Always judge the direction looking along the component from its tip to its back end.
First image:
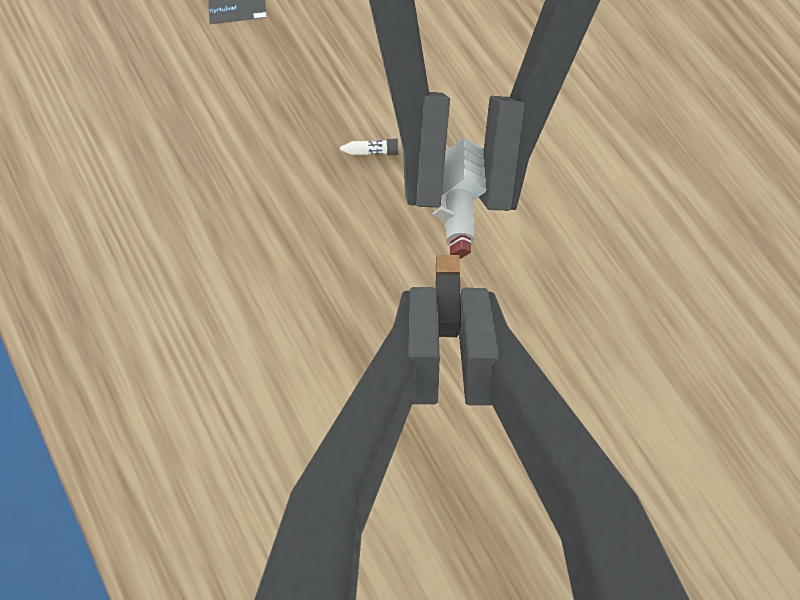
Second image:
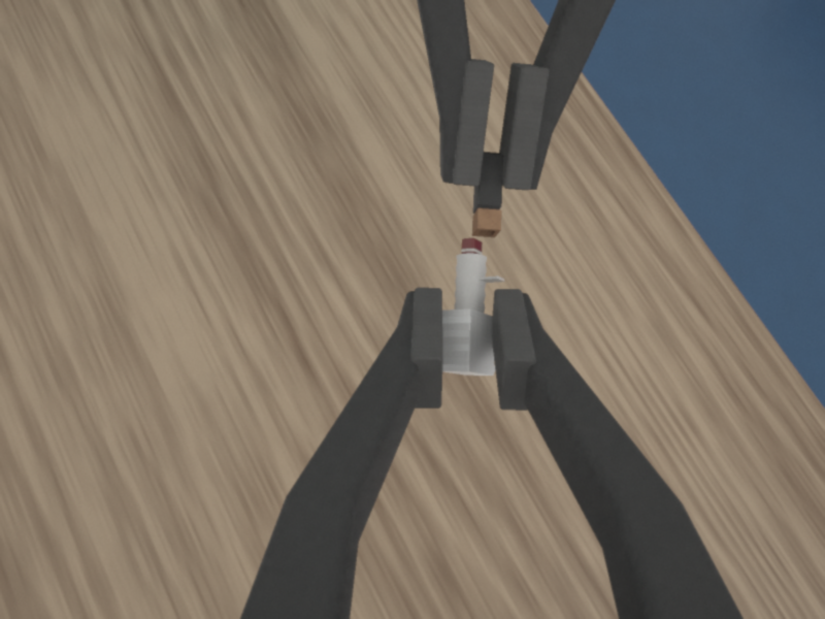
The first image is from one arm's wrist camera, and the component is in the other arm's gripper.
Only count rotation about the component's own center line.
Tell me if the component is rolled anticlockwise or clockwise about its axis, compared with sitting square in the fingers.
clockwise
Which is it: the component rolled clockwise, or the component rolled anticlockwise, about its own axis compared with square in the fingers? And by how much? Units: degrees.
clockwise, 31 deg
